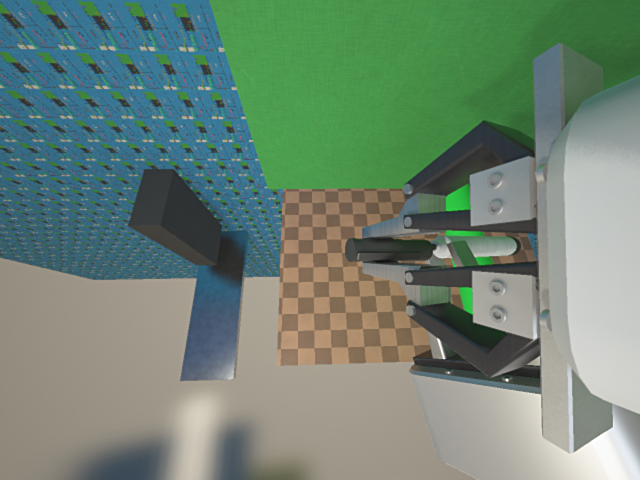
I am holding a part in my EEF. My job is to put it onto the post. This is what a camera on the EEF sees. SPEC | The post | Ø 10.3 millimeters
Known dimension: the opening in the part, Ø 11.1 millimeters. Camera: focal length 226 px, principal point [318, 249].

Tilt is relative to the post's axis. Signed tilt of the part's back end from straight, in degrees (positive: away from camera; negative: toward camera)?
+7°
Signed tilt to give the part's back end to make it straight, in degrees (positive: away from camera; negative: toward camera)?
-7°
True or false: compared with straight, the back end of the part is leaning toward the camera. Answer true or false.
false
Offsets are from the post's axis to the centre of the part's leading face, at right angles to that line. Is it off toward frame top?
No
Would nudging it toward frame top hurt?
No
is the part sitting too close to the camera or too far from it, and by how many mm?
too close to the camera, 2.1 mm
